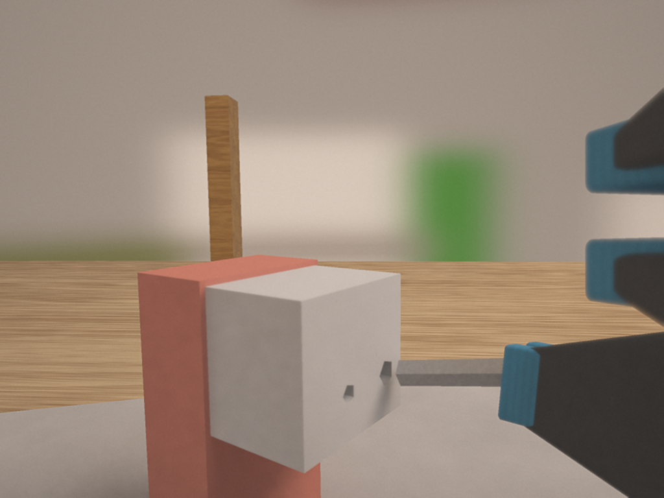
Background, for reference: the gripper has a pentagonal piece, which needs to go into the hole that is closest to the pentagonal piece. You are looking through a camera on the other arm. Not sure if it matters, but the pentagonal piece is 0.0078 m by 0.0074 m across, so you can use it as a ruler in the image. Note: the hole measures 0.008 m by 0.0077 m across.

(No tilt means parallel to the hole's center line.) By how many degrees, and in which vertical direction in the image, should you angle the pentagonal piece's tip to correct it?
12° up
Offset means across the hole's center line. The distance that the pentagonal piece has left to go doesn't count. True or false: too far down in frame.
False
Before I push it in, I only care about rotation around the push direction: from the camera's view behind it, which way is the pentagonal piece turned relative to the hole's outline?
Clockwise
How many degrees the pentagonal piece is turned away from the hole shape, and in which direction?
11° clockwise
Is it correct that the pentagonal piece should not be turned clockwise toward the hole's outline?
Yes
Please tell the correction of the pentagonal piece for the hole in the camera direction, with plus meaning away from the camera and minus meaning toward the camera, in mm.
-2.4 mm
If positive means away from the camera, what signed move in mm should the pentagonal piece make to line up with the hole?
-2.4 mm
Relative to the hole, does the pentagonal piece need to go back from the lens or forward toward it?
Forward toward the lens, 2.4 mm.
